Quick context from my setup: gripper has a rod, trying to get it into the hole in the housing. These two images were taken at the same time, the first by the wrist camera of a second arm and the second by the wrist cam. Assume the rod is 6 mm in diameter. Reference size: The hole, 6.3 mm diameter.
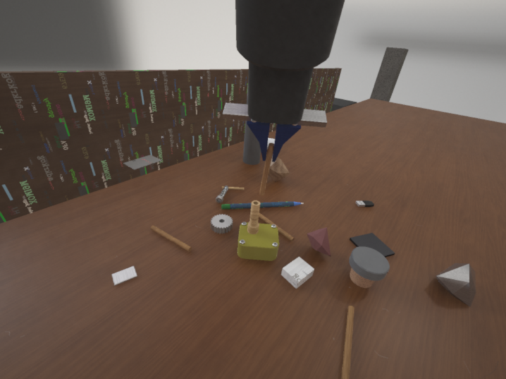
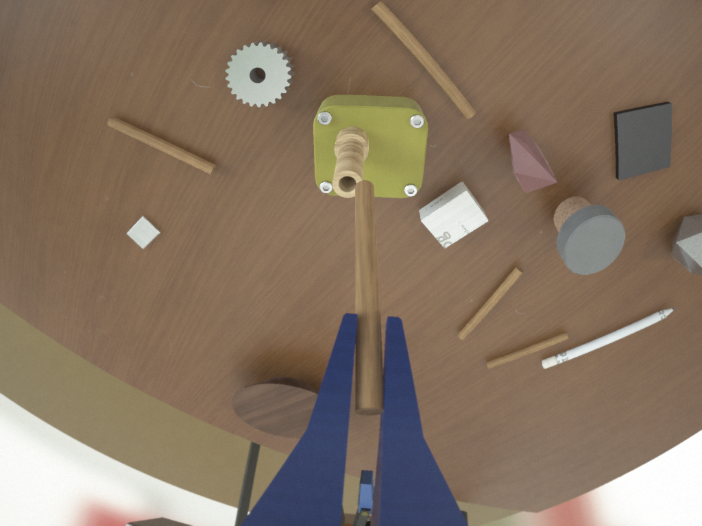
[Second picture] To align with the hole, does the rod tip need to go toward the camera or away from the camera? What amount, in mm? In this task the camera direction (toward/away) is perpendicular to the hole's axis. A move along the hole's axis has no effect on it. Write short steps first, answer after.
The second picture: tip at (364, 187), hole at (347, 184)
The first picture: tip at (261, 193), hole at (255, 203)
Let g be the gap along the axis, d the offset away from the second picture's camera, and s the offset to the right in the second picture
s ≈ 5.7 mm
In the second picture it looks 0.3 mm out along the axis: 0.45 g + 0.89 d - 0.04 s = 0.3
In the first picture it looks 12.1 mm out along the axis: 0.82 g - 0.57 d = 12.1
Solving: g = 11.2 mm, d = -5.1 mm
=> Away, 5.1 mm
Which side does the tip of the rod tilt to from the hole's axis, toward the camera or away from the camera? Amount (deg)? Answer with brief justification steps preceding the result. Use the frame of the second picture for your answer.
If it were straight, the rod would be seen about 27° from end-on
It's seen about 40° from end-on
Its rear end leans 40 - 27 = 13° away from the camera, so its tip points toward the camera
=> Toward, 13°
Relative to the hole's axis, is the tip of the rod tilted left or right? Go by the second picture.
Left
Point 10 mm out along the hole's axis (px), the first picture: (256, 196)
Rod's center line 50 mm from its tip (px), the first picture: (268, 160)
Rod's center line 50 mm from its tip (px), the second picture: (368, 326)
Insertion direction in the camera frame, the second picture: [0.04, -0.62, 0.79]
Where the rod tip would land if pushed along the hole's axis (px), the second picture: (364, 172)
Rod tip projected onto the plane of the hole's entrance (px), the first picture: (260, 201)
